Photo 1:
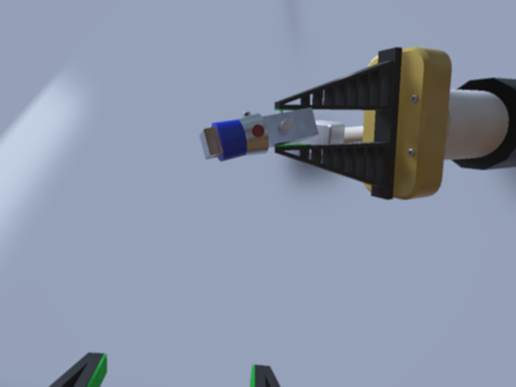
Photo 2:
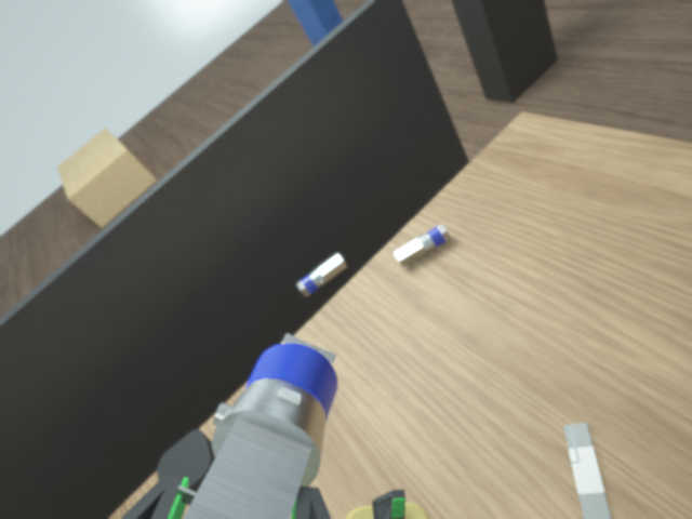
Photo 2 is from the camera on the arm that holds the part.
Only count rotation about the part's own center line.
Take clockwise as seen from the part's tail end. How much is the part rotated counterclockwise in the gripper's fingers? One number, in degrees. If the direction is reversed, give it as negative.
-15
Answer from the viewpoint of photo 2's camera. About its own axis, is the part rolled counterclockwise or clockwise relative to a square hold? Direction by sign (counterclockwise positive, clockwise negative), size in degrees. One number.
-15
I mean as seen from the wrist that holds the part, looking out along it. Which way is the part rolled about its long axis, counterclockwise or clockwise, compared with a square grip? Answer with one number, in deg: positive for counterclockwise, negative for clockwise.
-15
